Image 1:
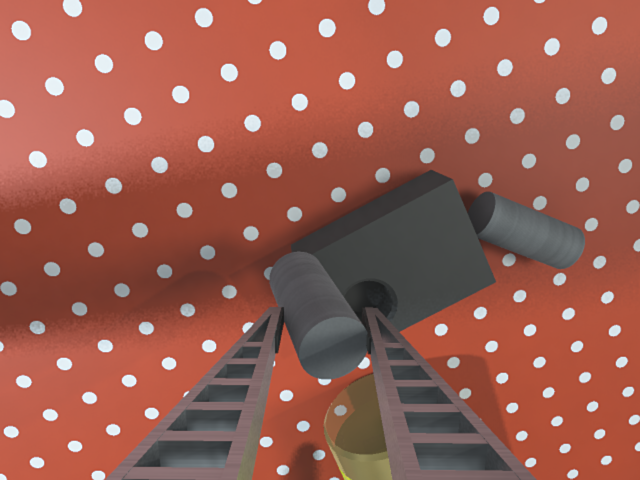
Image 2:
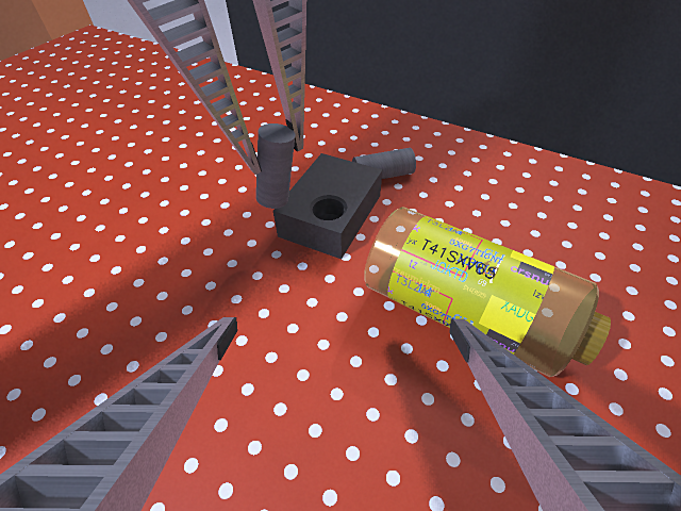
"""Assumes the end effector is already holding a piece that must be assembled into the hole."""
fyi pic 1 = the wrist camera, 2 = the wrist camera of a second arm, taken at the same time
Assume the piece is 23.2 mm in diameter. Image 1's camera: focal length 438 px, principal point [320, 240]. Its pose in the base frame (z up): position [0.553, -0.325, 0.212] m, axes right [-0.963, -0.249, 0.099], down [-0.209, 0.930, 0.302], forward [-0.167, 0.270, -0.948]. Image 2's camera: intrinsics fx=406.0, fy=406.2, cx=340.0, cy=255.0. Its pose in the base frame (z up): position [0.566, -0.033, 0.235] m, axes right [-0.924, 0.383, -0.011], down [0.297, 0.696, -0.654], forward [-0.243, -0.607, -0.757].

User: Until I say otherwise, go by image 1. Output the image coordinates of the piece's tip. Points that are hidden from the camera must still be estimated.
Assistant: [296, 277]
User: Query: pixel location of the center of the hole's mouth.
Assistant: [368, 306]
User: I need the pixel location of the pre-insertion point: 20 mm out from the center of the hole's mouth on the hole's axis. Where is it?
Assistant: [377, 327]
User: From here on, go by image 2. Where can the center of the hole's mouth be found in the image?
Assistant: [328, 207]
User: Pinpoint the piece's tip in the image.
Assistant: [272, 198]
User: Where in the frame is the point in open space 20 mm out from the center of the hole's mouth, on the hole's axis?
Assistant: [327, 186]
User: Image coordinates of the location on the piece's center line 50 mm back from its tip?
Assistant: [276, 136]
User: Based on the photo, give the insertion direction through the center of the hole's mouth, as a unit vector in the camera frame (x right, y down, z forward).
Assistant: [0.01, 0.65, 0.76]
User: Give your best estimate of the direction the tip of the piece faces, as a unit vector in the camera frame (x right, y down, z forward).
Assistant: [-0.17, 0.68, 0.71]
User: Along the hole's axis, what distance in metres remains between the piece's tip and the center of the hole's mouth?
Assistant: 0.0126 m
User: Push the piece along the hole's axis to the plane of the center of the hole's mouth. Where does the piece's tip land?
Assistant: [274, 210]
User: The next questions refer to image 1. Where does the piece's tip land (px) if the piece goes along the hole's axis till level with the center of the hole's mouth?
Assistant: [295, 266]
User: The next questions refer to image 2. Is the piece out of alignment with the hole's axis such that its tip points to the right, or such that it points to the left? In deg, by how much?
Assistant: left, 11°
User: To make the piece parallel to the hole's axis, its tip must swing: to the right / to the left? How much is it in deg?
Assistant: right, 11°
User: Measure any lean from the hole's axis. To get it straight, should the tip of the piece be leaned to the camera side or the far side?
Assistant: Lean it 2° to the far side.
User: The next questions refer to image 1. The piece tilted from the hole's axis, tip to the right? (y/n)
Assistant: no
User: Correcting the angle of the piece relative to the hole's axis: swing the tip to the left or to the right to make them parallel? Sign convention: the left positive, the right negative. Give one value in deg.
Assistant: -9
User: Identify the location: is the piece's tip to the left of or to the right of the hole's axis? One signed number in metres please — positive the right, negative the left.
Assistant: -0.0265
